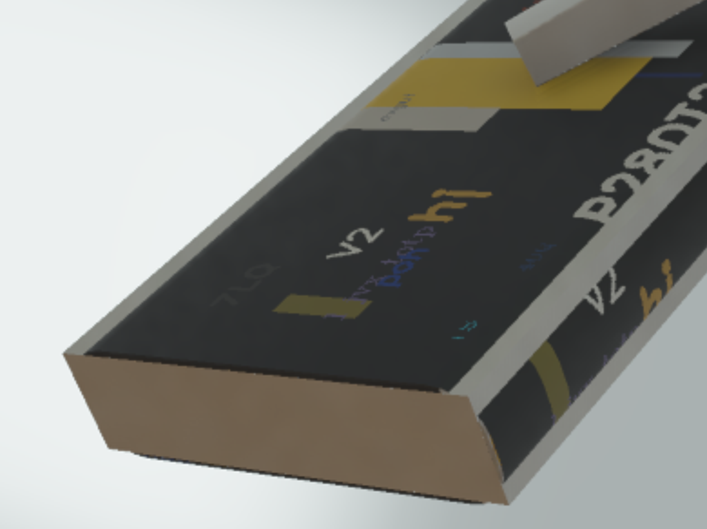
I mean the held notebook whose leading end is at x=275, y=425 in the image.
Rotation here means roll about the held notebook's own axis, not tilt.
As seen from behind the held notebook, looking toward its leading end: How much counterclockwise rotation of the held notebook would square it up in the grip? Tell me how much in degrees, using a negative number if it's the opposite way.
-11.7
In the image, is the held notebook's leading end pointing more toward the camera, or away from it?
Toward
